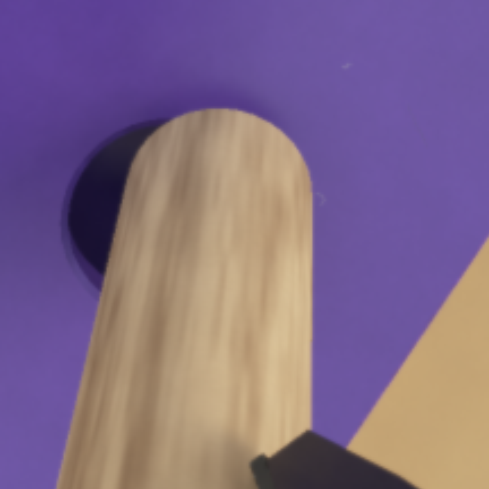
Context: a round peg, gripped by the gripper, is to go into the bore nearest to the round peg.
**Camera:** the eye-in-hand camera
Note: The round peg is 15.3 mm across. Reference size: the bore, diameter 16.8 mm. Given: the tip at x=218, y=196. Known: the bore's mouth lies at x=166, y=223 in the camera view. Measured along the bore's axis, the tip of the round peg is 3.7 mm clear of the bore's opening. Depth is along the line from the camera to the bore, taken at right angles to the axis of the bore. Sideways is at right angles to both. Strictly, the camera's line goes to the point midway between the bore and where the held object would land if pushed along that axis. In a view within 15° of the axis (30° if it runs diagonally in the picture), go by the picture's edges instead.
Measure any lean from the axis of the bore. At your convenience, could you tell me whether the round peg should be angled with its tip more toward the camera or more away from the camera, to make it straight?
Away
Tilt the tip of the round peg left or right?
Left
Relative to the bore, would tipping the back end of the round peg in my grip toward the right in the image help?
Yes
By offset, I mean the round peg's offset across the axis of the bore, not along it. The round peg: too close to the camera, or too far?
Too close
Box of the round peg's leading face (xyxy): [126, 109, 311, 280]
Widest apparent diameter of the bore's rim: 198 px
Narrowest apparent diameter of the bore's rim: 189 px
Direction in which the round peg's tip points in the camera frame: [0.13, -0.41, 0.90]
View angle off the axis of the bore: 16 degrees
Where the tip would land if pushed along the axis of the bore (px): x=213, y=185
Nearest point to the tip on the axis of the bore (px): x=170, y=234
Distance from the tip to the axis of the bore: 5.1 mm
